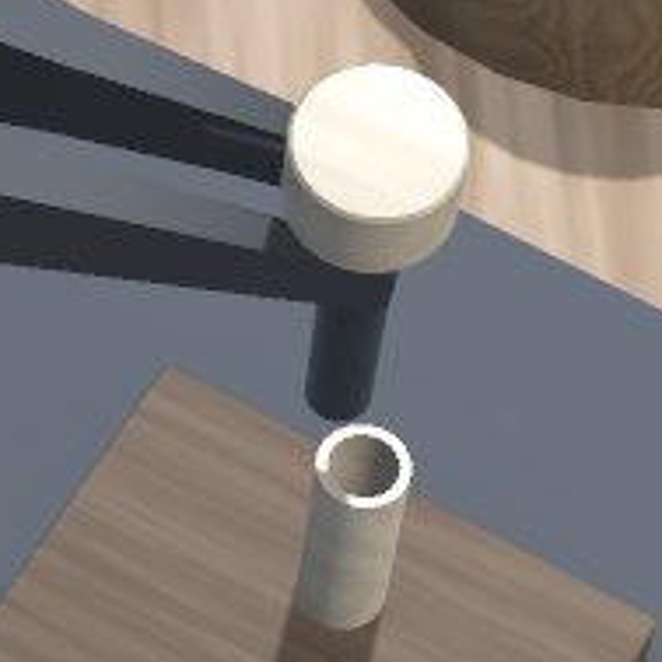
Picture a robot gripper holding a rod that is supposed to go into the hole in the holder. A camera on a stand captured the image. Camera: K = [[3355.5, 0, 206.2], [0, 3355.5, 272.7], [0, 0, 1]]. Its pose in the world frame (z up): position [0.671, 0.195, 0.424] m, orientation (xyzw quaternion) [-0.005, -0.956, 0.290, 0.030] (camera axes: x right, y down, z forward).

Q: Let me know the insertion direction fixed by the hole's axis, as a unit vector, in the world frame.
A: [0.00, 0.00, -1.00]

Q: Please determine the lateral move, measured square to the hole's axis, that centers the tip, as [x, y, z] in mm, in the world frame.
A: [-4.1, 2.9, 0.0]

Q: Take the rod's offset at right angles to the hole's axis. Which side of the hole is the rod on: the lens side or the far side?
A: the far side

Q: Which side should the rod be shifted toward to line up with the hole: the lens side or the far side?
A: the lens side

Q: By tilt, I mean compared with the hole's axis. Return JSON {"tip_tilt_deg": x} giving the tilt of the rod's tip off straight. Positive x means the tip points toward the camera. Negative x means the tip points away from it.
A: {"tip_tilt_deg": -6.8}

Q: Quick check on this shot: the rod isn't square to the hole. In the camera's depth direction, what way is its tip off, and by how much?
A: Away from the camera, 6.8°

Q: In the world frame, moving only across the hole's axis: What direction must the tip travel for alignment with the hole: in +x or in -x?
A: -x

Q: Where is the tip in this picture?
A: (338, 391)

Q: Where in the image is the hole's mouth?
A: (363, 465)

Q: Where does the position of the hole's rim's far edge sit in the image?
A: (368, 435)

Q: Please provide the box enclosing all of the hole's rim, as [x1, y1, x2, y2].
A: [327, 434, 400, 497]

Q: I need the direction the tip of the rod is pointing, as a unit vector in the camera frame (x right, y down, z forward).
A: [-0.03, 0.45, 0.89]

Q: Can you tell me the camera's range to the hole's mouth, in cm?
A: 41.8 cm

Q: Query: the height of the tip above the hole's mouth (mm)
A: 13.0 mm

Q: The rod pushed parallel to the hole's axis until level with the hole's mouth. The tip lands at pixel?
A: (329, 445)

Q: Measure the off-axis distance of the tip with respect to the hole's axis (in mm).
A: 5.0 mm
